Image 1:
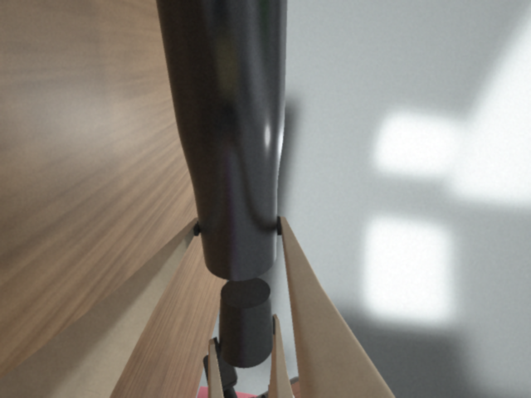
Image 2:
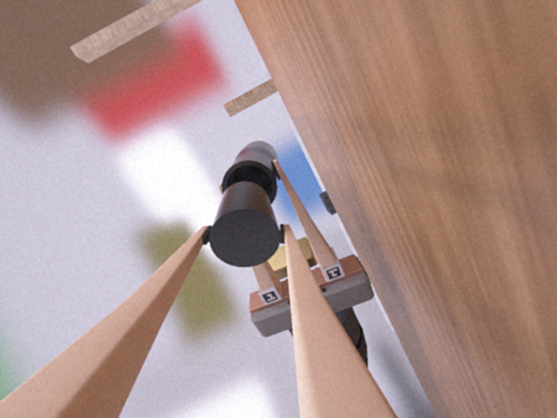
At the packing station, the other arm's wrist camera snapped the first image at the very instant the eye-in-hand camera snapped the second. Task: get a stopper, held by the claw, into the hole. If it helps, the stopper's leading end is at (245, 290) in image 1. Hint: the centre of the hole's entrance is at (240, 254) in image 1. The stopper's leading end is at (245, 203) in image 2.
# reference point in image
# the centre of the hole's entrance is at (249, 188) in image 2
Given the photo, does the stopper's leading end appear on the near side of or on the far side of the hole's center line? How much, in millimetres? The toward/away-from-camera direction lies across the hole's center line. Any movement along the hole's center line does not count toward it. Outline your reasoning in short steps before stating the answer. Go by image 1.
Image 1: leading end at (245, 290), hole at (240, 254)
Image 2: leading end at (245, 203), hole at (249, 188)
Let g be the gap along the axis, d the offset away from image 1's camera, and s the offset to the right in image 1
s ≈ 1.5 mm
In image 1 it looks 21.5 mm out along the axis: 0.77 g - 0.63 d = 21.5
In image 2 it looks 0.6 mm across the axis (right is positive): -0.59 d - 0.81 s = 0.6
Solving: g = 25.4 mm, d = -3.1 mm
Final answer: 3.1 mm to the near side
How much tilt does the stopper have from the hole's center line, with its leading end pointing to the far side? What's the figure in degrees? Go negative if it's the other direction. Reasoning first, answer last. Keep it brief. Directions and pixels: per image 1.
Leading end at (245, 290)
30 mm back along its center line: (246, 330)
If it were straight, that would be at (247, 323)
The difference has a component of 7.5 px to the near side
At about 1.42 px/mm, that's 7.5 / 1.42 = 5.3 mm
Its tail end leans asin(5.3 / 30) = 10° that way, so its leading end points to the far side
Final answer: +10
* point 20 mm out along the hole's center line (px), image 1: (242, 280)
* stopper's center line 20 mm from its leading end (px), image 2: (245, 220)
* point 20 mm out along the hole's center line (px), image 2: (246, 196)
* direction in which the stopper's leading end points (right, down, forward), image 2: [-0.12, -0.47, 0.87]
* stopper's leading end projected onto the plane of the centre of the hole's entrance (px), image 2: (249, 192)
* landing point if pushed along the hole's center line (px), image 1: (243, 257)
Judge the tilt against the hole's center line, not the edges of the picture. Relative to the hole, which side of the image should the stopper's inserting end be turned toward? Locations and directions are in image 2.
Right
